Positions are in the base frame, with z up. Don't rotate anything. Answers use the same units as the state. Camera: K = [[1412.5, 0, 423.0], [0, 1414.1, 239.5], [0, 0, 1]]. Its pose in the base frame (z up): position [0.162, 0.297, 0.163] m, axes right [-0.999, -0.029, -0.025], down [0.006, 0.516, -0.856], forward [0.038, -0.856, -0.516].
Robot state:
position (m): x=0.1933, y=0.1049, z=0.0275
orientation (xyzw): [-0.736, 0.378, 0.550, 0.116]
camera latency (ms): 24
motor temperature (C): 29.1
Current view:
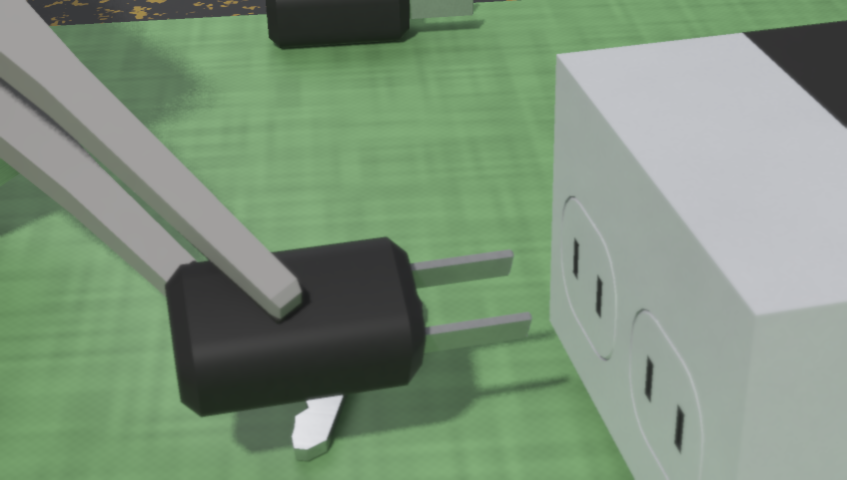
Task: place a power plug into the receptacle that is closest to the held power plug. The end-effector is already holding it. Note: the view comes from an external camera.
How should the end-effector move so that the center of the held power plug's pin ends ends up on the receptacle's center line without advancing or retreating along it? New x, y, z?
x=0.1933, y=0.1049, z=0.0287
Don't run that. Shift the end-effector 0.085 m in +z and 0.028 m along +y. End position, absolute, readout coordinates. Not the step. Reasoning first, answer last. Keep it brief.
Now at x=0.1933, y=0.1049, z=0.0275
Move by x=0.0000, y=0.0280, z=0.0850
x: 0.1933 + 0.0000 = 0.1933
y: 0.1049 + 0.0280 = 0.1329
z: 0.0275 + 0.0850 = 0.1125
Answer: x=0.1933, y=0.1329, z=0.1125
